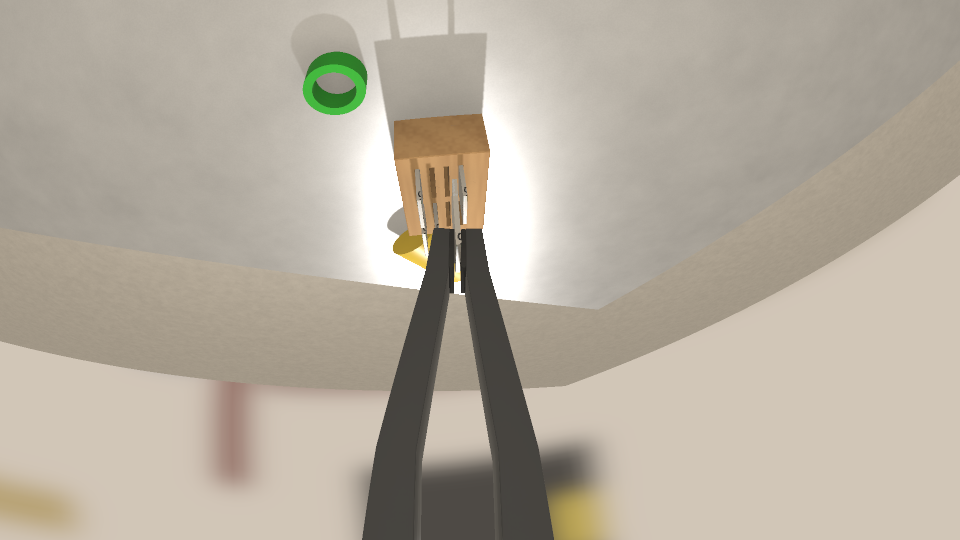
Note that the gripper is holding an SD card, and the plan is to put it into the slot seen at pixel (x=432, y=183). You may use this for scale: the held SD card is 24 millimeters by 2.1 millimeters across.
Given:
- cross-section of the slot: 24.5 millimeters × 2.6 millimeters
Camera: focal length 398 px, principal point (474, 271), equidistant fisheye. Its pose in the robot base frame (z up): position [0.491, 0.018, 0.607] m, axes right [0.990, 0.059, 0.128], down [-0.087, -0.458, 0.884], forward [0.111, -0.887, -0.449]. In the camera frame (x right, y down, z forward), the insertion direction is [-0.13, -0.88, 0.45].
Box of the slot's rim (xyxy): [428, 167, 436, 198]
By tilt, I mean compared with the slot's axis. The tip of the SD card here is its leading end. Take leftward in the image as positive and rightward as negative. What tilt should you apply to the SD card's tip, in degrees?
3°
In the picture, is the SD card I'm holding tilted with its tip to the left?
No
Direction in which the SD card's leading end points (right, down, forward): [-0.08, -0.89, 0.44]
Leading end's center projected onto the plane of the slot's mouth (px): (449, 156)
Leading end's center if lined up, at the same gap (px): (436, 222)
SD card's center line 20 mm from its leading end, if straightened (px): (458, 233)
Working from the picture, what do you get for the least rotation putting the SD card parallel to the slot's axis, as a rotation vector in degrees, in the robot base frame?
[-1, 3, 0]
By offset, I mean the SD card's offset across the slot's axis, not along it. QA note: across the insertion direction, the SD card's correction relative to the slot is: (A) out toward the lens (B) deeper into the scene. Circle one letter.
B
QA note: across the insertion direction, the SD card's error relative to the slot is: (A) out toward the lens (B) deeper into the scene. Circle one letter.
A
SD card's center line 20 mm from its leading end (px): (456, 234)
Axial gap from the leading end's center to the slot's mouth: 24.4 mm
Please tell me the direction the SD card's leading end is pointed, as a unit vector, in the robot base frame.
[0.05, 0.01, -1.00]
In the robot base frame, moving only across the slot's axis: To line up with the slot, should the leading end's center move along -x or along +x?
-x
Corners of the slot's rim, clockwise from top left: (428, 167), (434, 167), (436, 197), (431, 198)
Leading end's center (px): (454, 196)
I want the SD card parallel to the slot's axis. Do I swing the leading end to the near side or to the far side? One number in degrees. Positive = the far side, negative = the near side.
1
